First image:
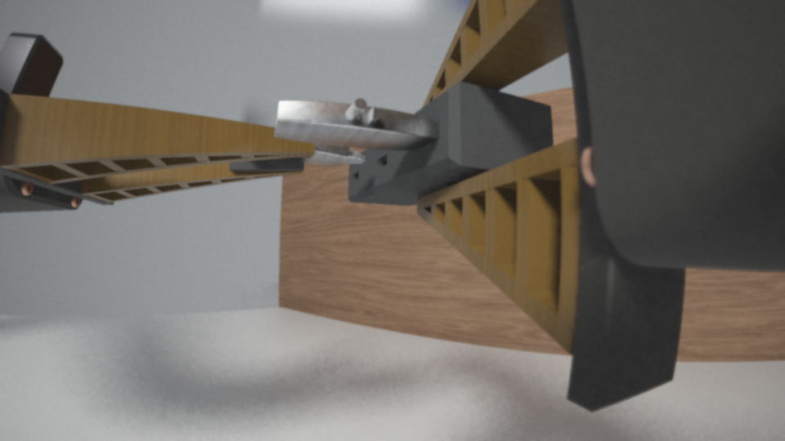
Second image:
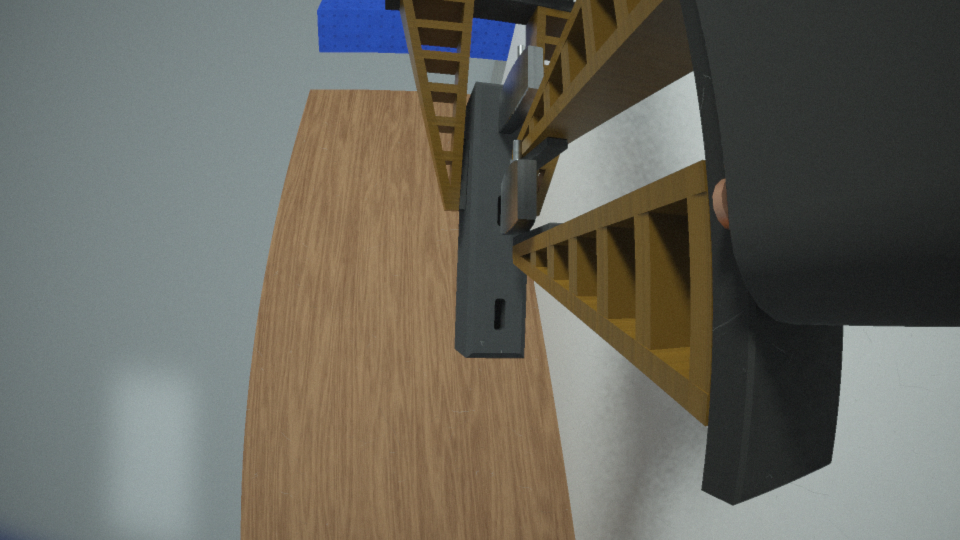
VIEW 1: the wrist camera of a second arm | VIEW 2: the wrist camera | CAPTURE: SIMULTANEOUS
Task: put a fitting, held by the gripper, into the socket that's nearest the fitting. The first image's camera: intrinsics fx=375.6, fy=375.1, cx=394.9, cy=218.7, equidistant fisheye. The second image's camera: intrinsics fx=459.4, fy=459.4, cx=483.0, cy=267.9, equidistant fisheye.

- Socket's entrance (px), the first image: (382, 161)
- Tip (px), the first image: (363, 160)
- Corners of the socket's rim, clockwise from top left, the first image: (377, 159), (387, 153), (387, 164), (376, 169)
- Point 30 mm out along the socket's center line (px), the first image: (289, 153)
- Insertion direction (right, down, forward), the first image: [0.93, 0.04, 0.35]
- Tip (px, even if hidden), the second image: (505, 213)
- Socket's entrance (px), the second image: (502, 210)
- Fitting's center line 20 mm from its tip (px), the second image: (514, 203)
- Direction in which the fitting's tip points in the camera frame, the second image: [-0.07, 0.01, 1.00]
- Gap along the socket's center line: 6 mm
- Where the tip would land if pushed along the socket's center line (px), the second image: (501, 216)
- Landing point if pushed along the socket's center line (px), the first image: (380, 161)
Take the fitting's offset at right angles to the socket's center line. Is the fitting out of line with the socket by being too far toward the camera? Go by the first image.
No
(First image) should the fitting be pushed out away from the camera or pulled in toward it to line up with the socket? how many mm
pulled in toward the camera, 2 mm
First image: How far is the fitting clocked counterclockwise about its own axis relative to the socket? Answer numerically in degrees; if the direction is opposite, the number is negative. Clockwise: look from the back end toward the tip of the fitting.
2
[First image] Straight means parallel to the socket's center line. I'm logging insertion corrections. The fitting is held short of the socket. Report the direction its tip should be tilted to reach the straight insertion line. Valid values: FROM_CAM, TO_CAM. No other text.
FROM_CAM
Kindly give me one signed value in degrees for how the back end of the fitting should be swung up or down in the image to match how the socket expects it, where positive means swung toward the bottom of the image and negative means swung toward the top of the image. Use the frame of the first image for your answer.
+6°
